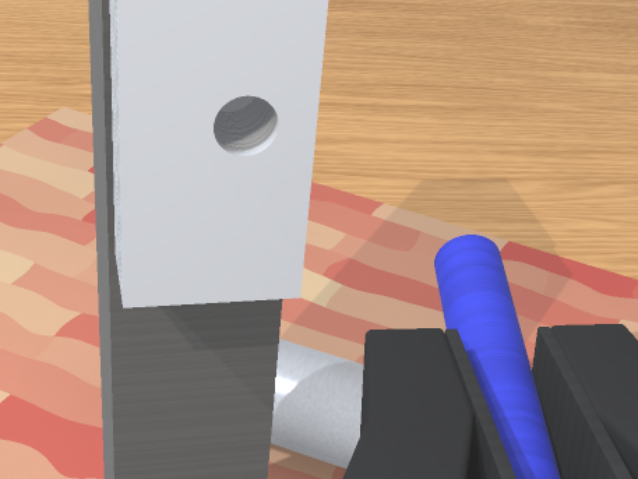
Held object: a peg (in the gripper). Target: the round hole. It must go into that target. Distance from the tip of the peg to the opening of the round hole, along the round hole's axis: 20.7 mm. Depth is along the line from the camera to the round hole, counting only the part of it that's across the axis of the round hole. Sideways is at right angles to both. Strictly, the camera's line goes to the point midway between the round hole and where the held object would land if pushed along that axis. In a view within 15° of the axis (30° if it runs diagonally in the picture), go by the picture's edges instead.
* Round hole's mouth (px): [246, 126]
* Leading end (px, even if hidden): [466, 256]
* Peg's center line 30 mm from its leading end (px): [502, 414]
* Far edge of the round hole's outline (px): [260, 151]
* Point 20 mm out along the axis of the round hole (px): [273, 195]
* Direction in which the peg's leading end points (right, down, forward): [-0.03, -0.65, 0.76]
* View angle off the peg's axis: 39 degrees
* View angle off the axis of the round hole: 28 degrees
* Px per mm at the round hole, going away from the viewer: 6.3
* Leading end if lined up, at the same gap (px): [274, 198]
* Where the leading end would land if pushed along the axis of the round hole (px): [421, 183]
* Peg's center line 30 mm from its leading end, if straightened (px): [551, 395]
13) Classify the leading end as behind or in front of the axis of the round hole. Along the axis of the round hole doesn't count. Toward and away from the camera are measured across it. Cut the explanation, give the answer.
Behind
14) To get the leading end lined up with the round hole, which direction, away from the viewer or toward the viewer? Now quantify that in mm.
Toward, 22 mm
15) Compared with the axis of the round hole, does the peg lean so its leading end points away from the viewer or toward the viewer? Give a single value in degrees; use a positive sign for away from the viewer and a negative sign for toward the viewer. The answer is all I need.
0
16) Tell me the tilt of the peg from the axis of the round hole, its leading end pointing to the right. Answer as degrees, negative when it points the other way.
12
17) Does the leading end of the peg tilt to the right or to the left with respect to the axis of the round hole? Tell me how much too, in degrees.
Right, 12 degrees
